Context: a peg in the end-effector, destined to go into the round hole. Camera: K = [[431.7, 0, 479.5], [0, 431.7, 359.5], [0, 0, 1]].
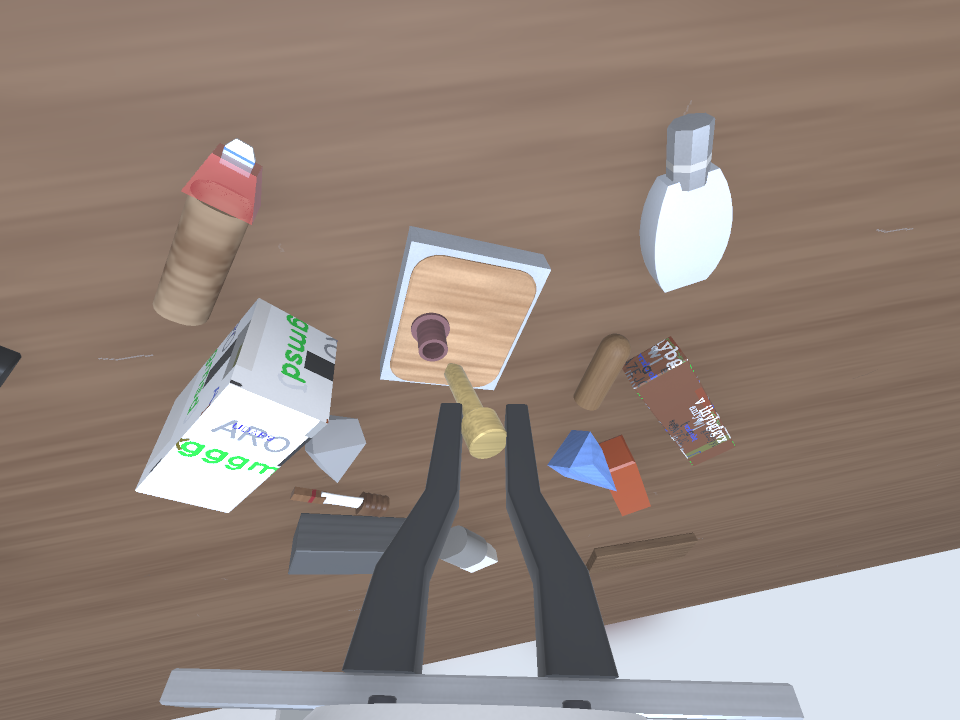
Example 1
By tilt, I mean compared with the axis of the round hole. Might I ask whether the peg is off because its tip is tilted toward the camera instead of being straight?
No

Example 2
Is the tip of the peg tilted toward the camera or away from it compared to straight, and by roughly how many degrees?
Away from the camera, 5°

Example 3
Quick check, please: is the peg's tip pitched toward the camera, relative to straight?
No

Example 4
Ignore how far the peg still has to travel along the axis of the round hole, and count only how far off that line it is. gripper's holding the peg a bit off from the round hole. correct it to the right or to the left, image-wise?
to the left

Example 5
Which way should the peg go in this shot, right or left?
It should go left.

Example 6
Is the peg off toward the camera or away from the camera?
away from the camera

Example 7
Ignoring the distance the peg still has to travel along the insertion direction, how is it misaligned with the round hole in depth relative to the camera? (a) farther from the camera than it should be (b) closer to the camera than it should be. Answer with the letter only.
a

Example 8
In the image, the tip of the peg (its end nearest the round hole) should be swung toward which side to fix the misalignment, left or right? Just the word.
right

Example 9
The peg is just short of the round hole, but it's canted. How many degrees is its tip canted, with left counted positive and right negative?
+11°

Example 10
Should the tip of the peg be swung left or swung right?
It should be swung right.
